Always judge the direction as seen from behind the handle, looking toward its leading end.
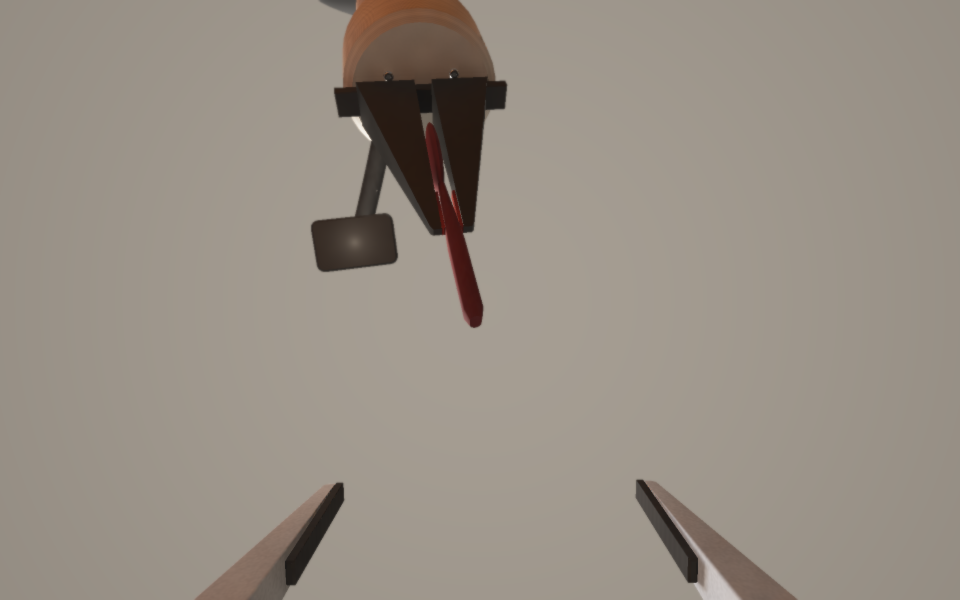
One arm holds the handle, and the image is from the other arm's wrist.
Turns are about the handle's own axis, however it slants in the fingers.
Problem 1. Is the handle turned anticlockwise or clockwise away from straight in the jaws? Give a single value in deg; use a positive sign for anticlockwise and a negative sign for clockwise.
0
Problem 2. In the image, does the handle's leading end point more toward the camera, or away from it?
toward
